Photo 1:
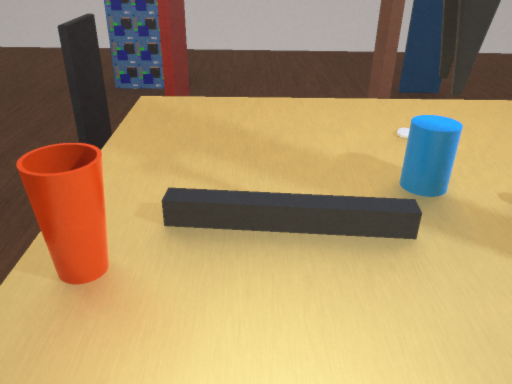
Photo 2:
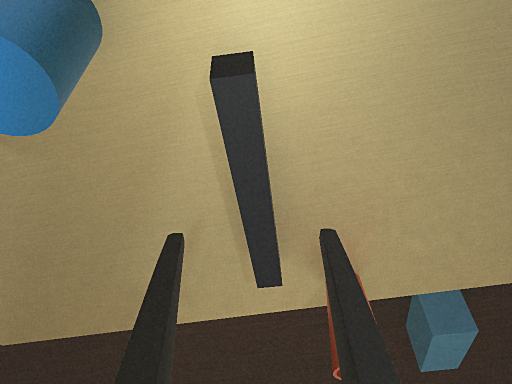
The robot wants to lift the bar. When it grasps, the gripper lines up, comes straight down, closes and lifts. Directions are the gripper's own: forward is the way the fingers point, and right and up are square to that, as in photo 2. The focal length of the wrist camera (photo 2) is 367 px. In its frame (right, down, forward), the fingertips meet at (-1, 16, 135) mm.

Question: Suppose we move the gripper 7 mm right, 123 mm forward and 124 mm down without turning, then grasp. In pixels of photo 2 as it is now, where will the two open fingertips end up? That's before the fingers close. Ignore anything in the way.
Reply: (229, 208) and (288, 207)

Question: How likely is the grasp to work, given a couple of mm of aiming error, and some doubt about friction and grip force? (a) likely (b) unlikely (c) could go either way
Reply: a

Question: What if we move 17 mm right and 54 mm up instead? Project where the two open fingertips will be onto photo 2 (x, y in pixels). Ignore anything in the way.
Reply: (217, 108) and (407, 104)

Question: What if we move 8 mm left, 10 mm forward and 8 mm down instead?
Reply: (170, 230) and (294, 227)

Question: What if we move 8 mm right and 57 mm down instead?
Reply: (217, 309) and (321, 306)

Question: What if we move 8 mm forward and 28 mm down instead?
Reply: (195, 261) and (309, 257)
